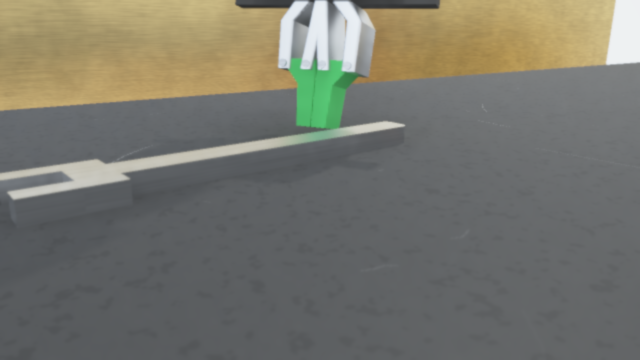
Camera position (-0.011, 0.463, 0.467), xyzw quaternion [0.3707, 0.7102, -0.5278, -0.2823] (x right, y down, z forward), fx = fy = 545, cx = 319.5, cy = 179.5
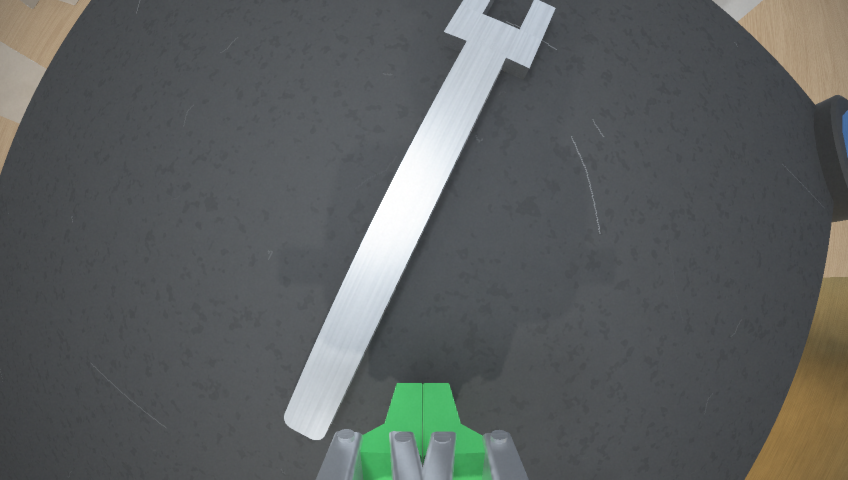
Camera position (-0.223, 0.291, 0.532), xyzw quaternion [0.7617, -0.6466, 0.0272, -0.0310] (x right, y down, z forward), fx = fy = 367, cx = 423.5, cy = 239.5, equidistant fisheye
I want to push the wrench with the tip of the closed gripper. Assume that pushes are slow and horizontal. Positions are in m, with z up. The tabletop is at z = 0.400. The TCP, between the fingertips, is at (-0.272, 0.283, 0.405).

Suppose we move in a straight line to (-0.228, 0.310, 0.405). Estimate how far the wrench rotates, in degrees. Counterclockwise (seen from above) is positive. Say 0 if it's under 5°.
-13

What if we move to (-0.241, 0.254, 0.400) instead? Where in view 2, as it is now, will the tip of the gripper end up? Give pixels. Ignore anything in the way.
(514, 333)

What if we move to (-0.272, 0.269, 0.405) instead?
(461, 412)

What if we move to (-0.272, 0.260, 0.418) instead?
(490, 429)
